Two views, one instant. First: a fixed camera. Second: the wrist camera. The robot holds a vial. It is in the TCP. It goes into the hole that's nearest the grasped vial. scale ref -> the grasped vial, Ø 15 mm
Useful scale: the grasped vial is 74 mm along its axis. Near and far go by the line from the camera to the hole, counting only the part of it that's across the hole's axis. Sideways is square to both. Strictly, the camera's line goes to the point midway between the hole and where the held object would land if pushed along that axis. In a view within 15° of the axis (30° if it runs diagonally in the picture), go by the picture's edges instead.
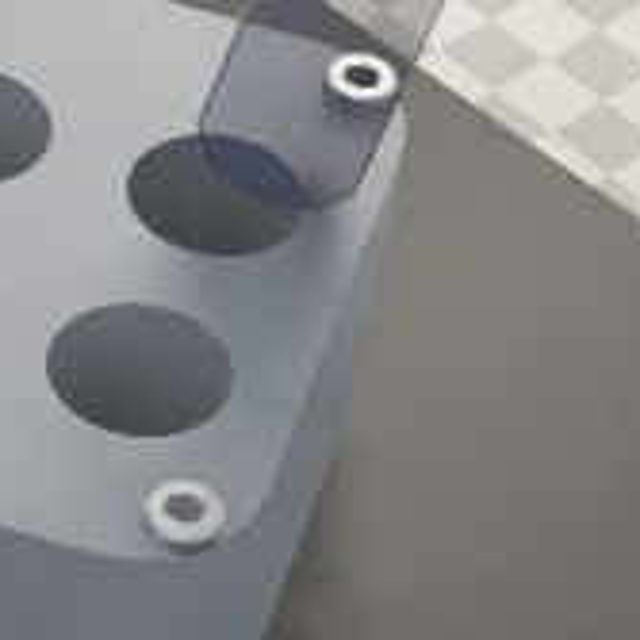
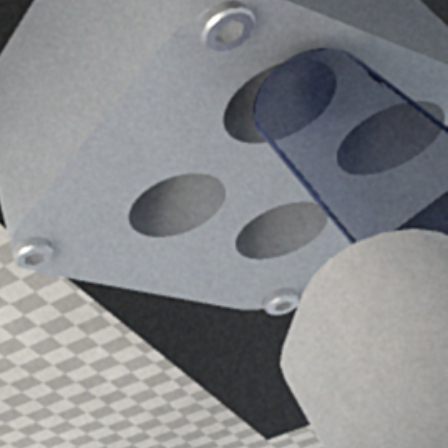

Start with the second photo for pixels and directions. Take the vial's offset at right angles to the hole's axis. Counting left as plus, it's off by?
-3.3 mm

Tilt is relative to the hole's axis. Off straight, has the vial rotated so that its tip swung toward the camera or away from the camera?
Away from the camera

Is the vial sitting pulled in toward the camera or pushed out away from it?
Pulled in toward the camera, 3.1 mm.

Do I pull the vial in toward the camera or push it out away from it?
Push it out away from the camera, 3.1 mm.

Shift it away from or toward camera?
Away
